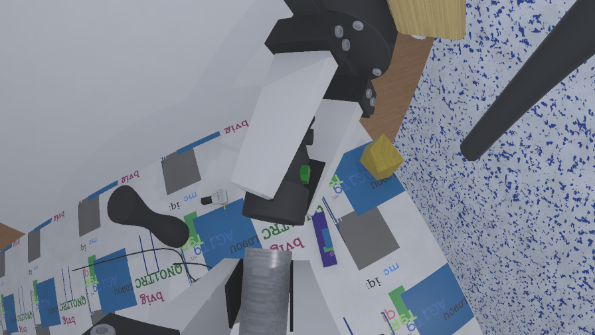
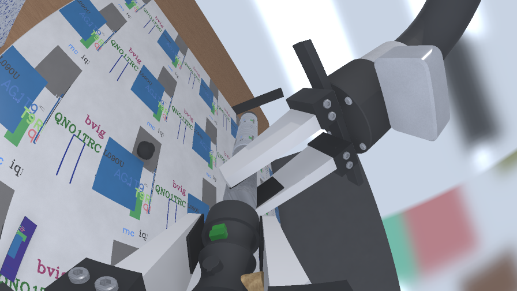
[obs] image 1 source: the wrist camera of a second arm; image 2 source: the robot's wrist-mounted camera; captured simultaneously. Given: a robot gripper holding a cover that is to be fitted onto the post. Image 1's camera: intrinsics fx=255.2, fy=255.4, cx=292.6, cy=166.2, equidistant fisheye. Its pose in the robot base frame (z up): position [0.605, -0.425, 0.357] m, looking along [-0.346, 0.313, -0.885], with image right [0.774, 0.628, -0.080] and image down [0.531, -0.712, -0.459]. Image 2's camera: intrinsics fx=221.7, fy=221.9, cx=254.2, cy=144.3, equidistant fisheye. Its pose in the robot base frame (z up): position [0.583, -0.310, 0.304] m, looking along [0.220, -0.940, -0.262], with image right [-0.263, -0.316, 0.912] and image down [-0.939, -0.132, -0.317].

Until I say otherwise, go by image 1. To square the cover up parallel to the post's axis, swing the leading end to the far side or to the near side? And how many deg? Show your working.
Leading end at (272,220)
10 mm back along its center line: (276,197)
If it were straight, that would be at (274,197)
The difference has a component of 0.3 px to the near side
At about 0.54 px/mm, that's 0.3 / 0.54 = 0.6 mm
Its tail end leans asin(0.6 / 10) = 3° that way, so its leading end points to the far side
=> Near side, 3°

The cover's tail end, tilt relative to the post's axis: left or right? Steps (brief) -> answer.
Leading end at (272,220)
10 mm back along its center line: (276,197)
If it were straight, that would be at (274,197)
The difference has a component of 1.9 px right
At about 2.3 px/mm, that's 1.9 / 2.3 = 0.8 mm
Its tail end leans asin(0.8 / 10) = 5° that way, so its leading end points left
=> Right

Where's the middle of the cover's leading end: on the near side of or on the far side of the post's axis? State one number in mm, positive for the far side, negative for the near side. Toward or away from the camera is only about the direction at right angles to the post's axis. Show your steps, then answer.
Image 1: leading end at (272,220), post at (268,249)
Image 2: leading end at (233,221), post at (239,204)
Let g be the gap along the axis, d the offset away from image 1's camera, and s the offset to the right in image 1
s ≈ 0.6 mm
In image 1 it looks 12.7 mm out along the axis: 1.0 g - 0.03 d = 12.7
In image 2 it looks -2.2 mm across the axis (right is positive): -0.76 d - 0.65 s = -2.2
Solving: g = 12.8 mm, d = 2.4 mm
=> 2.4

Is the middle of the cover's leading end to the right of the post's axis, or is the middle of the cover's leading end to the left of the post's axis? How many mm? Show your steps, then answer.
Leading end at (272,220), post at (268,249)
Gap along the axis ≈ 12.8 mm
Pushed straight on, it lands at (270,250)
Its miss has a component of 1.3 px right
Scale that way ≈ 2.42 px/mm
Offset = 1.3 / 2.42 = 0.5 mm
=> Right, 0.5 mm

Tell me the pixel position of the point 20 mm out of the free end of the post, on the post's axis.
(272,202)

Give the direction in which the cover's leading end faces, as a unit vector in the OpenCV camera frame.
[-0.15, 0.94, -0.30]

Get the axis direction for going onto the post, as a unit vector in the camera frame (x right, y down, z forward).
[-0.07, 0.93, -0.35]

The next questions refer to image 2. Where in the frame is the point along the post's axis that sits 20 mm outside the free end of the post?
(236,230)

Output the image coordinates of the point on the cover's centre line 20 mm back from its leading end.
(229,248)

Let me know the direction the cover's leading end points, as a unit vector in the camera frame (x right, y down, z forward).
[0.01, -0.29, 0.96]

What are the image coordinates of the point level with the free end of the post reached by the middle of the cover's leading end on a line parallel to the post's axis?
(235,206)

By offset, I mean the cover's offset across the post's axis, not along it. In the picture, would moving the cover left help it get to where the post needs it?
No

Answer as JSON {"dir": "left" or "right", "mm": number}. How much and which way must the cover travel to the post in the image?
{"dir": "right", "mm": 2.2}
